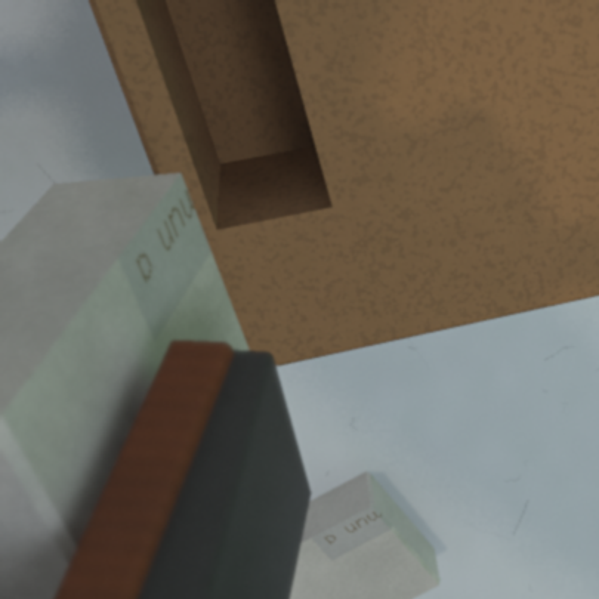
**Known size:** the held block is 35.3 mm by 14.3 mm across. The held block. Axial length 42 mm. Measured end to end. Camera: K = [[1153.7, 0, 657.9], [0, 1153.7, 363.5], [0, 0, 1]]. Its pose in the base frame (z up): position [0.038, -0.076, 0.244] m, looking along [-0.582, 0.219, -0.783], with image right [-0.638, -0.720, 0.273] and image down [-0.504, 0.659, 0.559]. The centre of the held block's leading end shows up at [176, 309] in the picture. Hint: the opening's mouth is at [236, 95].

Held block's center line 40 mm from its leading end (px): [20, 560]
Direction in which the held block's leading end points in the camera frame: [0.02, -0.60, 0.80]
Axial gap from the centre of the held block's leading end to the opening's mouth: 30 mm
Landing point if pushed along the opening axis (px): [188, 196]
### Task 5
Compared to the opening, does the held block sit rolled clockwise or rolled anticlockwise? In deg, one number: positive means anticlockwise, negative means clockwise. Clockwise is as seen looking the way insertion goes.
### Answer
1
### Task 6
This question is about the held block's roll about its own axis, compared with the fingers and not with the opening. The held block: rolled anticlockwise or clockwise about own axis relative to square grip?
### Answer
Anticlockwise
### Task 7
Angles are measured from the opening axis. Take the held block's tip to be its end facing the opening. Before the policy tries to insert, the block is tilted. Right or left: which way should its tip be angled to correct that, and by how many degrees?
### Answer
Left, 16 degrees
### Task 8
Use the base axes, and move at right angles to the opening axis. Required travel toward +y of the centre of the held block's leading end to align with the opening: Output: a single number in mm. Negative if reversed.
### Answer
-16
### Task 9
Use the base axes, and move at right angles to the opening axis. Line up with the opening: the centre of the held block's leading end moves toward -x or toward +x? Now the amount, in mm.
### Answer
+x, 4 mm
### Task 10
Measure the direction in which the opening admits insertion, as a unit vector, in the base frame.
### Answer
[0.00, 0.00, -1.00]
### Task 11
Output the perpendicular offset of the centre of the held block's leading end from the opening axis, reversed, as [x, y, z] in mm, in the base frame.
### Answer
[4.1, -15.8, 0.0]
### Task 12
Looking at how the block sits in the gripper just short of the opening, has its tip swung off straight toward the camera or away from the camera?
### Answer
Its tip has swung 6° toward the camera.
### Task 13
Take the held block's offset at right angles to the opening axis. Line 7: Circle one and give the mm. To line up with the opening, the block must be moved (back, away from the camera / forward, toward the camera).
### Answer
Forward, toward the camera, 16 mm
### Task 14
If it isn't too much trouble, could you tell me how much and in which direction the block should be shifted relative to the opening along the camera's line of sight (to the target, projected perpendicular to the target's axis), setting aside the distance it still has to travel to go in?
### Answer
16 mm toward the camera
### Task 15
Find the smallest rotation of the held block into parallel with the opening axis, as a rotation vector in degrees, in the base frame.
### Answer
[14, -10, 0]
